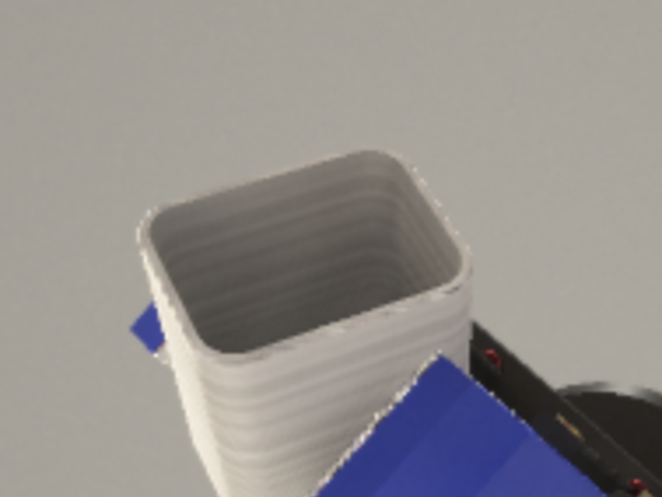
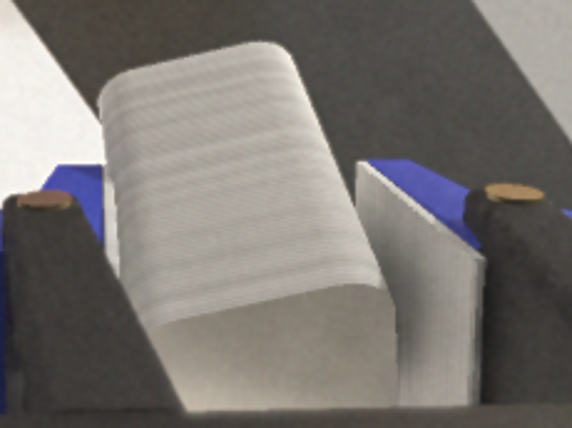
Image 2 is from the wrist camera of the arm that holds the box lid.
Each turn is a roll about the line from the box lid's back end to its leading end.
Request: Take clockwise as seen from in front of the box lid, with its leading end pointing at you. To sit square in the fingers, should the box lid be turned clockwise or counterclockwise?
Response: counterclockwise
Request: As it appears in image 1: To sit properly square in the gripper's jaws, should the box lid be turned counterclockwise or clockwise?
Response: counterclockwise
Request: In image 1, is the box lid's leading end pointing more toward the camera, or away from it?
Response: toward
